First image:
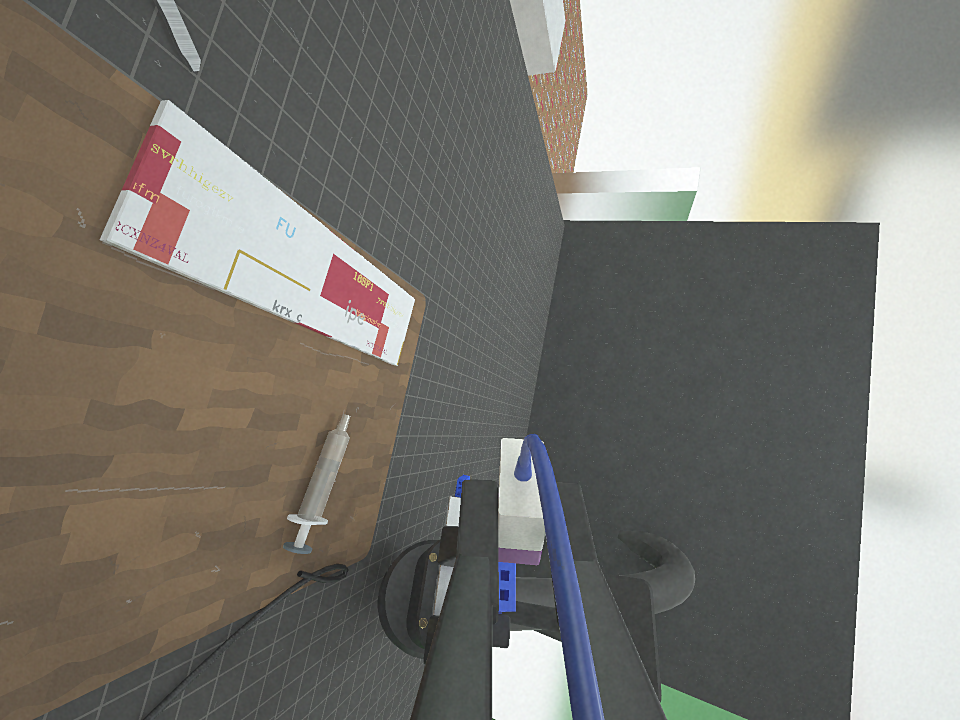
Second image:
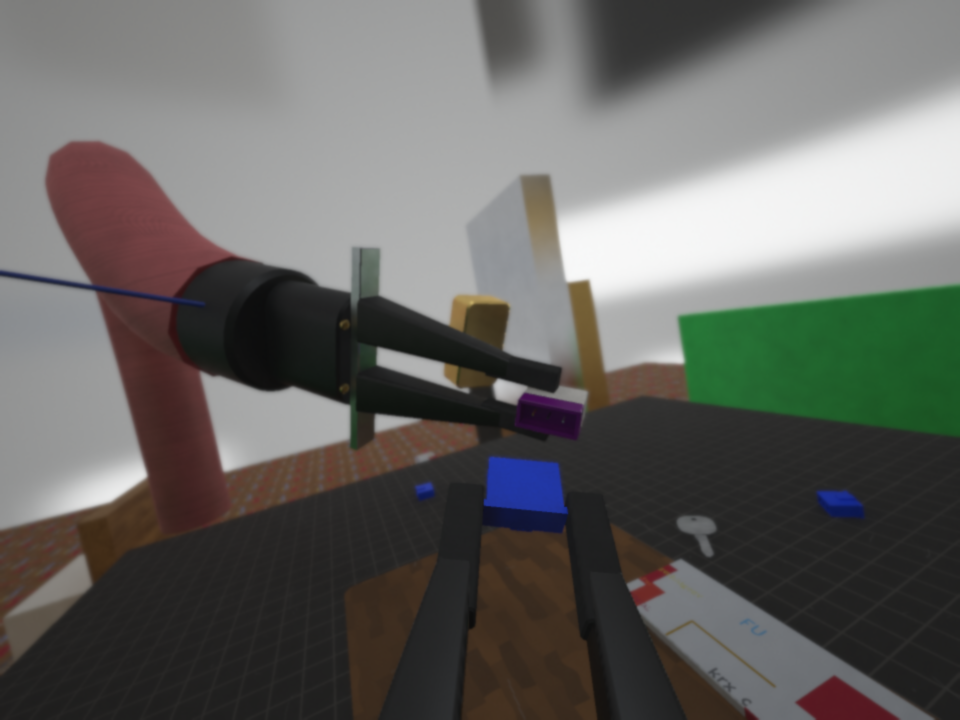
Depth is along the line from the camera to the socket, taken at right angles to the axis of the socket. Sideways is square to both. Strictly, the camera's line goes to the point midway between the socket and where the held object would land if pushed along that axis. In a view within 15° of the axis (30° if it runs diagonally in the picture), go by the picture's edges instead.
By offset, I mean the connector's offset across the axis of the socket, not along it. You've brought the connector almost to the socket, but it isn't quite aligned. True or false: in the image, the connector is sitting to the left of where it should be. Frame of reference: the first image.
True

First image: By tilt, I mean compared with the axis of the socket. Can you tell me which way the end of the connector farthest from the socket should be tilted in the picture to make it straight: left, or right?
Right

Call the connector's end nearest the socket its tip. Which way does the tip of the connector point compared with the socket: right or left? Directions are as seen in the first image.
Right

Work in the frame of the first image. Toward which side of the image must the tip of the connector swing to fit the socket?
Left

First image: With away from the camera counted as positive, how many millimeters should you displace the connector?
0.7 mm

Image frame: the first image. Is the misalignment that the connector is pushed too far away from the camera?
No

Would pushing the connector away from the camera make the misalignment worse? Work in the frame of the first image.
No

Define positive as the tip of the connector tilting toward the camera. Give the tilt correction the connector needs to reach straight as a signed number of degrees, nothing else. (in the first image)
-17

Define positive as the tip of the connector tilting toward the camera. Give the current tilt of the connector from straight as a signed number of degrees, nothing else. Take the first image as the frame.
17

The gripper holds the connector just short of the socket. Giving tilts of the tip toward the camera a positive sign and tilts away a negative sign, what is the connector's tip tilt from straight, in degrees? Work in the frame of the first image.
+17°
